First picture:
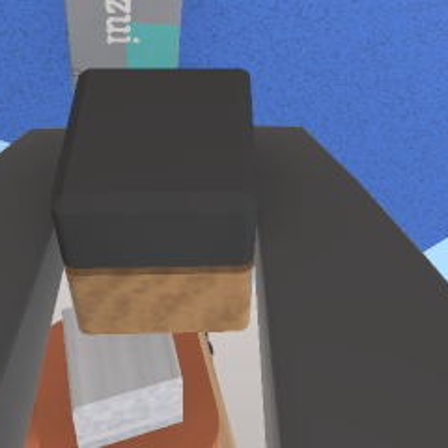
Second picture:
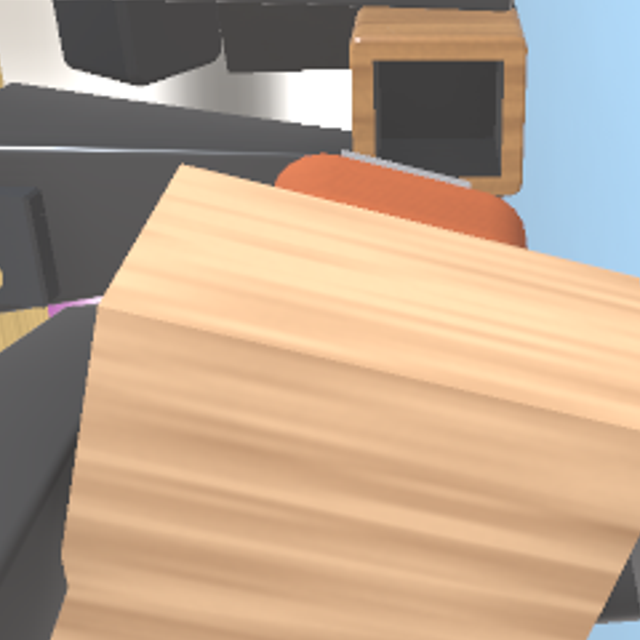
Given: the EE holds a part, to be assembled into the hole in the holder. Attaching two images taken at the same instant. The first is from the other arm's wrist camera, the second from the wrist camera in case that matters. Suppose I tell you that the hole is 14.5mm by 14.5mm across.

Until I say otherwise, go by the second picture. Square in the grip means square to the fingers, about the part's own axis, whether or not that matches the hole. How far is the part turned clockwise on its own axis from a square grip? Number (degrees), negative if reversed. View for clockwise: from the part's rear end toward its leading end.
15
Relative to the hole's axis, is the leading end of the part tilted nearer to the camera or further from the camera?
nearer
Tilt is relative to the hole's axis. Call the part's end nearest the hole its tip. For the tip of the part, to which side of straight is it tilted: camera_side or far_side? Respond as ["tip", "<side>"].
["tip", "camera_side"]
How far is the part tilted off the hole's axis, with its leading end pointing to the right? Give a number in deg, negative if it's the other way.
2
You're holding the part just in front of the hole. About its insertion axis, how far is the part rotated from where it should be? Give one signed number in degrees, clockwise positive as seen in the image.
+15°
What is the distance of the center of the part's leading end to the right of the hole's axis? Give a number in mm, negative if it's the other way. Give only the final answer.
-5
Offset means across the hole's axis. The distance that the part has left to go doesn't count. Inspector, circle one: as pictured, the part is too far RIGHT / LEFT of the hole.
Left
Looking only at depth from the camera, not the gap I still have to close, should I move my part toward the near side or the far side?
Toward the near side.
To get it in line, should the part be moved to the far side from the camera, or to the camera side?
To the camera side, 7 mm.
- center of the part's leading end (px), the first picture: (119, 342)
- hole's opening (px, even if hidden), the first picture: (168, 256)
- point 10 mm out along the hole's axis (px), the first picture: (171, 298)
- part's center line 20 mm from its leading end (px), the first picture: (126, 414)
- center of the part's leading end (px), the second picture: (391, 217)
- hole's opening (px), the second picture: (438, 120)
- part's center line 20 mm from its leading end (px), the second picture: (375, 335)
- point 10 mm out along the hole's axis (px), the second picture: (439, 158)
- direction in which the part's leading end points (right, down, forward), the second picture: [0.01, -0.43, 0.90]
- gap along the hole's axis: 11 mm
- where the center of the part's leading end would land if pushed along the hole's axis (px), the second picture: (394, 171)
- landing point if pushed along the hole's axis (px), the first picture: (112, 296)
